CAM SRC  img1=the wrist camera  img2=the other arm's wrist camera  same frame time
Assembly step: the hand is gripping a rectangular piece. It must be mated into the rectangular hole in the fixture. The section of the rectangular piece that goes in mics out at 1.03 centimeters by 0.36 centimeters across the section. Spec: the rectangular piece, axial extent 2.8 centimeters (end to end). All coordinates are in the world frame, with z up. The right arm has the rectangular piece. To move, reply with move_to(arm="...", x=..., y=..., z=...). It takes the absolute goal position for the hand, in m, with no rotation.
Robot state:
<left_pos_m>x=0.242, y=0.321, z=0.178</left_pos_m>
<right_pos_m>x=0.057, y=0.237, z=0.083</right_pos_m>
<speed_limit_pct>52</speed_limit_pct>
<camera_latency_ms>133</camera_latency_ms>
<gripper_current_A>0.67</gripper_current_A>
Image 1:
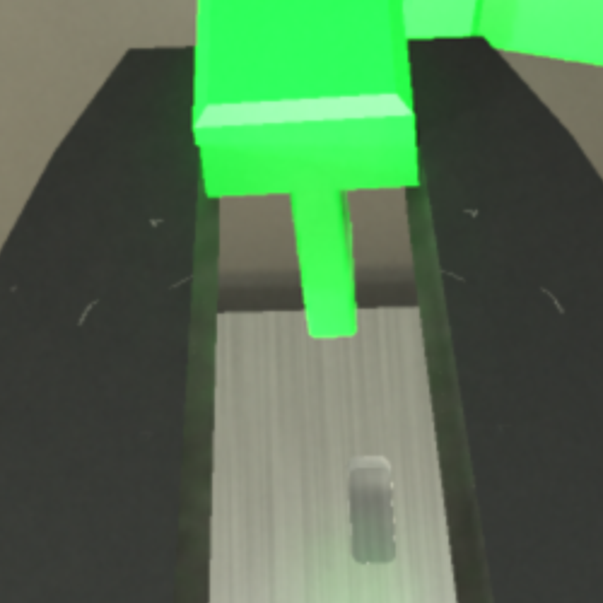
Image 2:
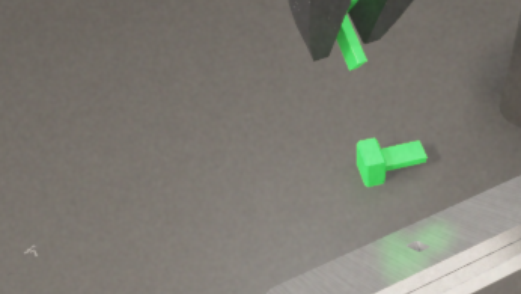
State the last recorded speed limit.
52%
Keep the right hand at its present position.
move_to(arm="right", x=0.057, y=0.237, z=0.083)
